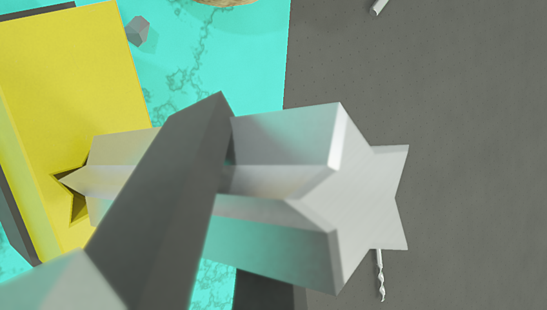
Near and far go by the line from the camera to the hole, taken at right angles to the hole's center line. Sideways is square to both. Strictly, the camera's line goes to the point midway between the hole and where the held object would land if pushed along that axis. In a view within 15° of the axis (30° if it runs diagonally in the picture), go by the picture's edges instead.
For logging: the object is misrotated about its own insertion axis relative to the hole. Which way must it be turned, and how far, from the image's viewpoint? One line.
clockwise 12.5 degrees

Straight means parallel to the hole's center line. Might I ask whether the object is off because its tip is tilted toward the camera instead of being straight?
No

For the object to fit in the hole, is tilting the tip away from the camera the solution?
No

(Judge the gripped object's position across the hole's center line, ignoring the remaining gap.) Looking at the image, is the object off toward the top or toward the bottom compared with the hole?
It's off toward the top of the image.

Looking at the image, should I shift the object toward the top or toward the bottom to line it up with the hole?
Shift it toward the bottom of the image.

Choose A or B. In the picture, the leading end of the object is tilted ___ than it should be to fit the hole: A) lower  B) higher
A

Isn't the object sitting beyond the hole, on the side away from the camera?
No

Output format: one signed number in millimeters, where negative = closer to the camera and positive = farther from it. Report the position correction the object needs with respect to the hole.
2.9

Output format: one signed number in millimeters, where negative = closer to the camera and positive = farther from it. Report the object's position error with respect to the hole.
-2.9
